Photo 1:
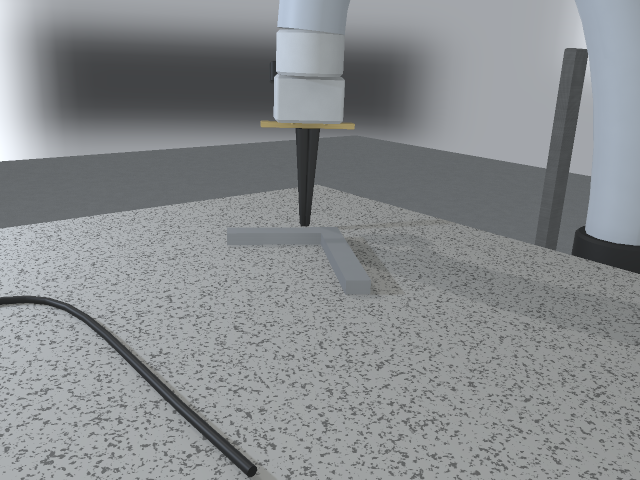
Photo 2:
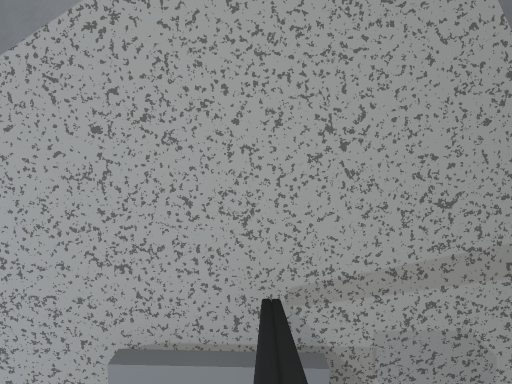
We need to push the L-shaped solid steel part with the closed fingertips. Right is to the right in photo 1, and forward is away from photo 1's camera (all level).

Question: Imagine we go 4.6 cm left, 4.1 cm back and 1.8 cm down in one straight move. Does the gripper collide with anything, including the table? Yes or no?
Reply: Yes
